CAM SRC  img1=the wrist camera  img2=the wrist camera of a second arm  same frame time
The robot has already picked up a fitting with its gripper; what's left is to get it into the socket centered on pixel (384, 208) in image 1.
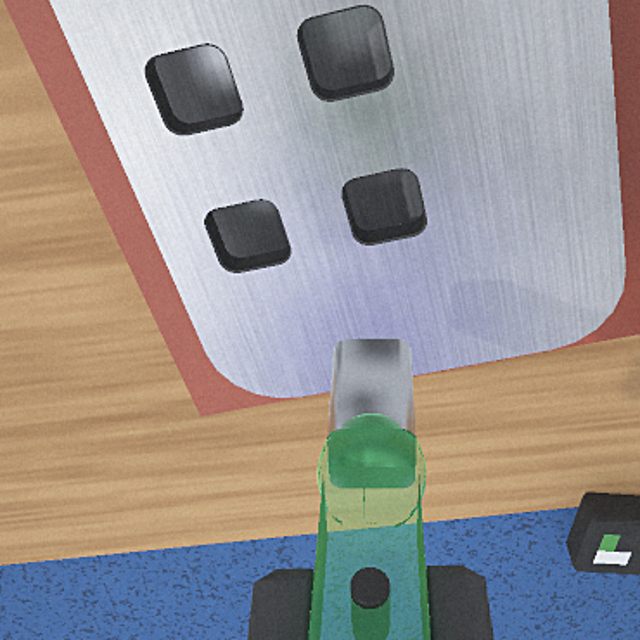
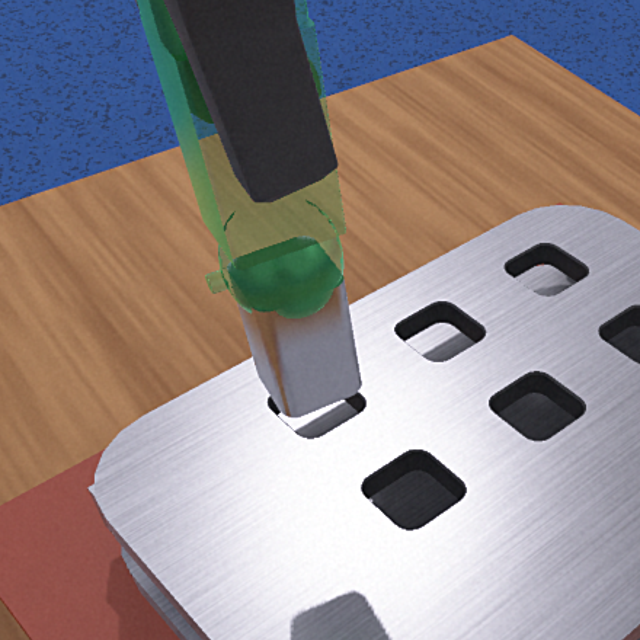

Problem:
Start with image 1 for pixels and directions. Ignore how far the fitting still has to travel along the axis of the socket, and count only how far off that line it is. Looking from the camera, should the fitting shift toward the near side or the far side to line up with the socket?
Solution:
Near side
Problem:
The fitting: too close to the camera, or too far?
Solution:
Too far
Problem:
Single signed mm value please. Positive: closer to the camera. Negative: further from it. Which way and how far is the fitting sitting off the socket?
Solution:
-14.1
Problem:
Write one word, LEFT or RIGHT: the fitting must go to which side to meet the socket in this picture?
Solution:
RIGHT
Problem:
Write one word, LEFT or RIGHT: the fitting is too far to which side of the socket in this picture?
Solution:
LEFT
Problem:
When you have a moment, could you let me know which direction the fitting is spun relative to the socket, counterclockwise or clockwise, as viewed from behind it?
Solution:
Clockwise
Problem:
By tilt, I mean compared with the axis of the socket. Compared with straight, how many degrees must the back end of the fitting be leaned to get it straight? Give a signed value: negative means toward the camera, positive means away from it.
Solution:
-3°
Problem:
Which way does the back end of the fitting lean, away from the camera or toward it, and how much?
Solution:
Away from the camera, 3 degrees.
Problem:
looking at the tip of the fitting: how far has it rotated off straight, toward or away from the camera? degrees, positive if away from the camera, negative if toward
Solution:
-3°
